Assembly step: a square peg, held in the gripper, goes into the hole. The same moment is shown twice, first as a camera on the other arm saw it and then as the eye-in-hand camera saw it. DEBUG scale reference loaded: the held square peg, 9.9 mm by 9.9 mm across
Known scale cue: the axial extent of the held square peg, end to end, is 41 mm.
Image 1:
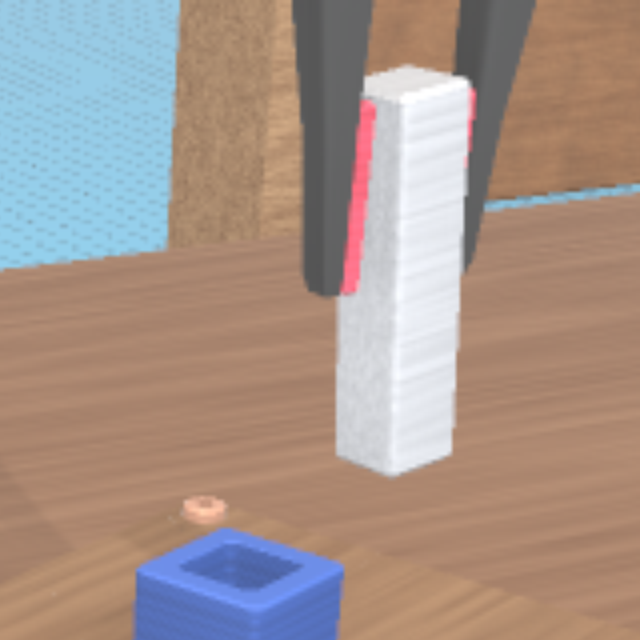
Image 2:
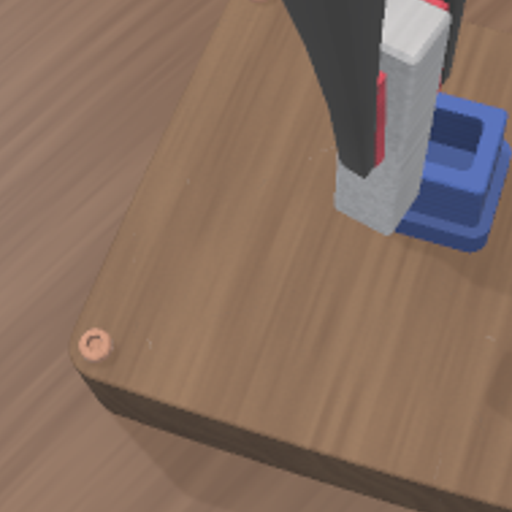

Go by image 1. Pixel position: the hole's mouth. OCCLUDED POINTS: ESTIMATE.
(240, 565)
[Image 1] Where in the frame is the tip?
(392, 458)
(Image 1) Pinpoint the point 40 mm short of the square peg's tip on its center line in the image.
(406, 89)
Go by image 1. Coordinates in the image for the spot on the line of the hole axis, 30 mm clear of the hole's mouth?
(261, 295)
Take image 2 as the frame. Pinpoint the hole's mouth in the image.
(447, 137)
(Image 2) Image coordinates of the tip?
(376, 200)
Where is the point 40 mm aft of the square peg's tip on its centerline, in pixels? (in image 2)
(399, 24)
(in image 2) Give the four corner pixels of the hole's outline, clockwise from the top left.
(424, 103), (486, 120), (469, 172), (406, 155)
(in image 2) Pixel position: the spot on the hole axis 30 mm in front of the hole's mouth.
(460, 24)
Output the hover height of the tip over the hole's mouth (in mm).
8.7 mm
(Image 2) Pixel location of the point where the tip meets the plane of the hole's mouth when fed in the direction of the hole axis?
(376, 227)
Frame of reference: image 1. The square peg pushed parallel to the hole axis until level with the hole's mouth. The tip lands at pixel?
(384, 531)
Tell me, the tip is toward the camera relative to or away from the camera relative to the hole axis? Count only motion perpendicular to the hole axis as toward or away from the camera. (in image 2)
toward
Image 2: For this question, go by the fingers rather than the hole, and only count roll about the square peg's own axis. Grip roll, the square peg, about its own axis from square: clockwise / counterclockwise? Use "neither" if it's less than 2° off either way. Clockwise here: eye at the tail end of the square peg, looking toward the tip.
counterclockwise
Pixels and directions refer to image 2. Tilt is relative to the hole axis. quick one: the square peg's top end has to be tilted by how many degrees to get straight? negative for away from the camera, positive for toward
+3°
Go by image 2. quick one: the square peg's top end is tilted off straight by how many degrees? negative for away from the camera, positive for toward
-3°
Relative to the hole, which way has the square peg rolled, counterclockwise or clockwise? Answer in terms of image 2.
clockwise
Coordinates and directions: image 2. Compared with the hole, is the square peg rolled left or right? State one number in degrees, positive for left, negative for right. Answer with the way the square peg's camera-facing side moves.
13
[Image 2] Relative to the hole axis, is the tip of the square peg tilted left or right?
left
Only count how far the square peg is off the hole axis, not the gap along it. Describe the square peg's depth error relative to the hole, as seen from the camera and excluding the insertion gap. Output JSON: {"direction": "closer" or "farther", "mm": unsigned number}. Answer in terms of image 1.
{"direction": "farther", "mm": 13.2}
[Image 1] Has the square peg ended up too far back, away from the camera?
Yes
